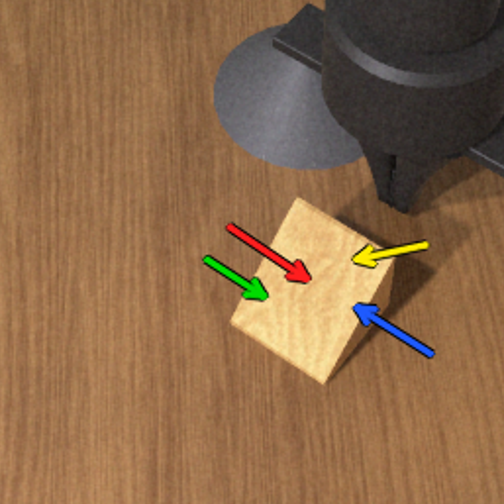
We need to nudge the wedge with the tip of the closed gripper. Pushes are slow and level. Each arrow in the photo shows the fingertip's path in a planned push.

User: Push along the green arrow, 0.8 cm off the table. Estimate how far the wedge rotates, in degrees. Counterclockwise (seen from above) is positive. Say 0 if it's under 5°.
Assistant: 12
